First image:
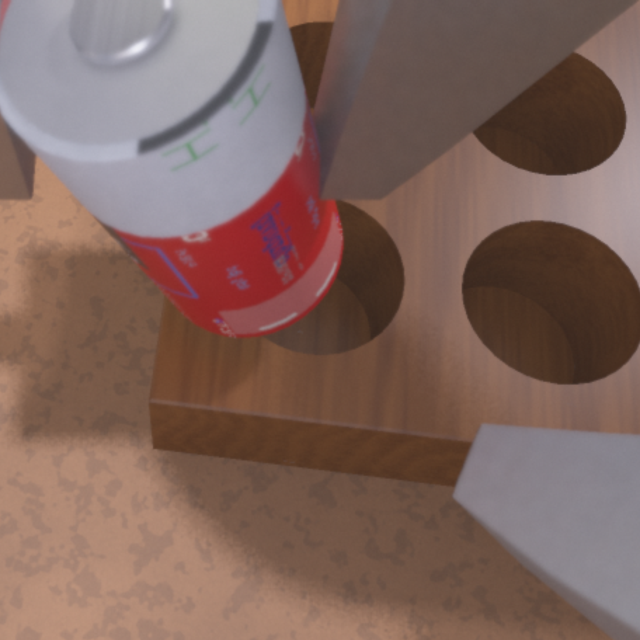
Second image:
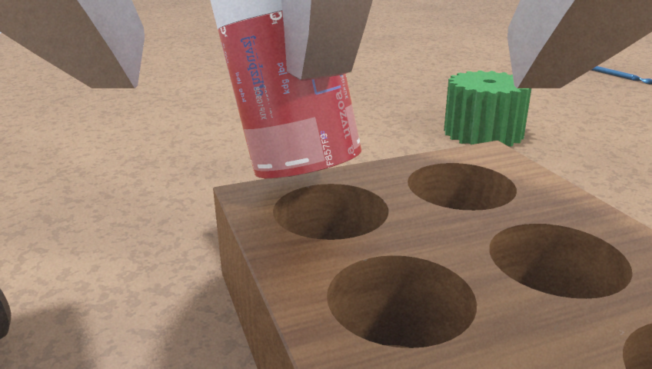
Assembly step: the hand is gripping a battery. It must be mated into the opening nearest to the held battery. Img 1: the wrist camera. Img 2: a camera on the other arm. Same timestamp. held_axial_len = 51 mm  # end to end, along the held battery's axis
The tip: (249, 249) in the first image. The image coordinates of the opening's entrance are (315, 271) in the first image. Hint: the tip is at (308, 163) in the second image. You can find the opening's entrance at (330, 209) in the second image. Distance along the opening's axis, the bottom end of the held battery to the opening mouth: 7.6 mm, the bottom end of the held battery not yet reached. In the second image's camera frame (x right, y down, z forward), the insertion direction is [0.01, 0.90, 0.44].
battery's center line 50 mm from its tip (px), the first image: (122, 20)
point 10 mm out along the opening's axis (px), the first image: (326, 238)
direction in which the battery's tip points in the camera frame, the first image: [0.29, 0.29, 0.91]
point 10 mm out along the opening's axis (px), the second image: (330, 169)
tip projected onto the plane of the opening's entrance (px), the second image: (309, 191)
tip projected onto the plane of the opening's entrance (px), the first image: (244, 274)

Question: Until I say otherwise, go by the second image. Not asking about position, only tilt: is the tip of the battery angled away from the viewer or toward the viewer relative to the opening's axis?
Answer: toward

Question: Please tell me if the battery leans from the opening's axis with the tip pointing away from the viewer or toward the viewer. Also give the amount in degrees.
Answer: toward, 13°

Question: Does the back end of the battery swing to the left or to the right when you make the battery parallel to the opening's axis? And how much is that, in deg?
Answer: right, 12°

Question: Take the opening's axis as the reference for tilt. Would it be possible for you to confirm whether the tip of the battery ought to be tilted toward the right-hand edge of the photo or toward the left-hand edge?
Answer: It ought to be tilted toward the left-hand edge.

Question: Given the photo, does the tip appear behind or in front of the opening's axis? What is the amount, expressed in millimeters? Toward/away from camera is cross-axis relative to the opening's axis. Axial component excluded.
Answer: behind, 9.1 mm

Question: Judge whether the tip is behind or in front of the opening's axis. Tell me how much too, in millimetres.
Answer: behind, 9.1 mm
